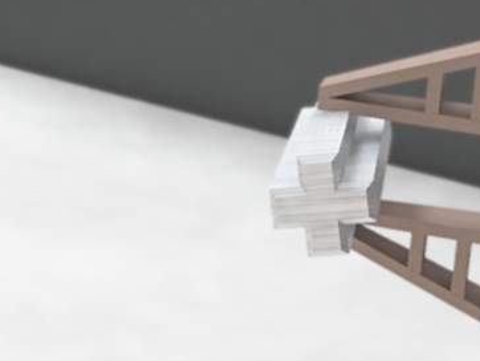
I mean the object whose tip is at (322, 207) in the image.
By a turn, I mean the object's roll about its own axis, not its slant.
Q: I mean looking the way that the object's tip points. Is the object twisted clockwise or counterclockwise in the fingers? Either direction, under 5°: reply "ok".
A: clockwise
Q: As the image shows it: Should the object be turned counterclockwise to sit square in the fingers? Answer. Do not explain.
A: no
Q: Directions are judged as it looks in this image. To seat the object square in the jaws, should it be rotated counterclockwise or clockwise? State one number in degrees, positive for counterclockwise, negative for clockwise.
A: -12
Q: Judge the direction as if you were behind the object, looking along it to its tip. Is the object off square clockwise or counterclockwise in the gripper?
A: clockwise
